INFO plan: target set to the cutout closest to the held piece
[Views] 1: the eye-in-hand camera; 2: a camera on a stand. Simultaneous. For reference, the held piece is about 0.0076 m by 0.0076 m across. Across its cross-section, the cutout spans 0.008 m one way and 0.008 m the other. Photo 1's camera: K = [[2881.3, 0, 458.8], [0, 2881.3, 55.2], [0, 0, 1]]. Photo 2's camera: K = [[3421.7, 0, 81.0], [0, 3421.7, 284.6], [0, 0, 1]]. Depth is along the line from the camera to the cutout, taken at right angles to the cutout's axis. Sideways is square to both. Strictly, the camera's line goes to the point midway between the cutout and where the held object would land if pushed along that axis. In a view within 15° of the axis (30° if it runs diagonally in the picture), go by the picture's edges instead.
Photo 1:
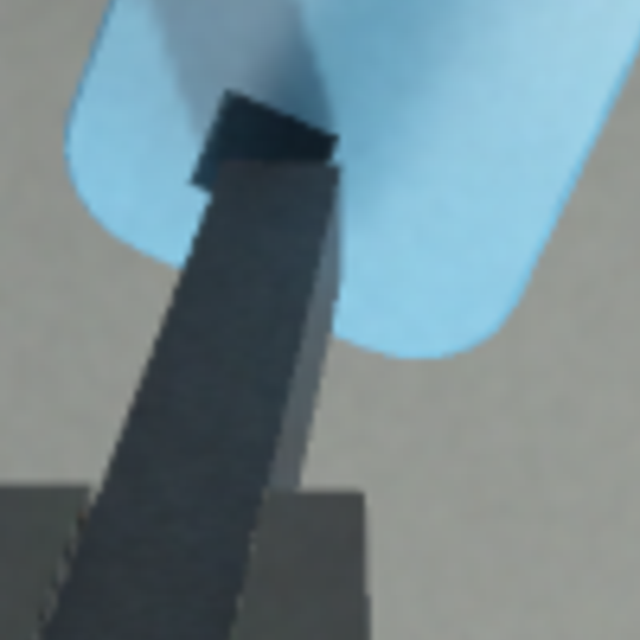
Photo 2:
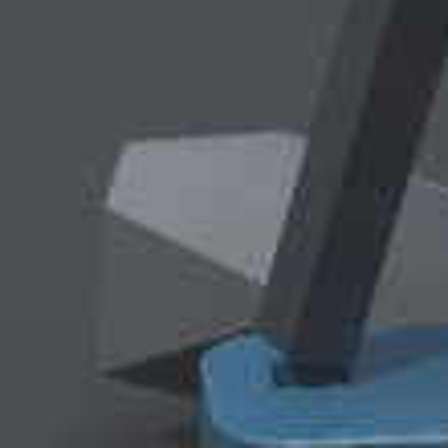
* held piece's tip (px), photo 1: (282, 219)
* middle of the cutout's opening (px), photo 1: (263, 161)
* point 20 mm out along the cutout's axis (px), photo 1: (181, 328)
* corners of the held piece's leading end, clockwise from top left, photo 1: (222, 160), (342, 163), (342, 277), (223, 275)
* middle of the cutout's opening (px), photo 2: (310, 372)
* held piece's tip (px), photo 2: (302, 346)
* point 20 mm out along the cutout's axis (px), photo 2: (308, 183)
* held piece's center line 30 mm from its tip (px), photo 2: (385, 68)
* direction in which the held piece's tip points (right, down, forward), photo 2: [-0.24, 0.90, 0.36]
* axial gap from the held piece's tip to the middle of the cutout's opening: 3.8 mm
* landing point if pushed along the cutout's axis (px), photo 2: (303, 382)
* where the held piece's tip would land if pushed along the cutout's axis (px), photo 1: (296, 189)
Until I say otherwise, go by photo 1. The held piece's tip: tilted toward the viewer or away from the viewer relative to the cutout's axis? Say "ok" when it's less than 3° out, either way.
away
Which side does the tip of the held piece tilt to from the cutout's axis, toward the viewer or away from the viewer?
away
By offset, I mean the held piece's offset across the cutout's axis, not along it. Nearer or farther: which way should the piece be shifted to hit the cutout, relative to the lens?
Nearer
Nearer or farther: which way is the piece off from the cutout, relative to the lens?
Farther
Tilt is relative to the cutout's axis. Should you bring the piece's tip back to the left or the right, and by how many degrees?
The right, 2.6°
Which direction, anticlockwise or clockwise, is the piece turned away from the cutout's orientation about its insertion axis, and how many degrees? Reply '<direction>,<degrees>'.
anticlockwise,21.7
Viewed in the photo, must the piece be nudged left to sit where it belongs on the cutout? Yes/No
Yes
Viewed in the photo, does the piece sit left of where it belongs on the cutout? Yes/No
No
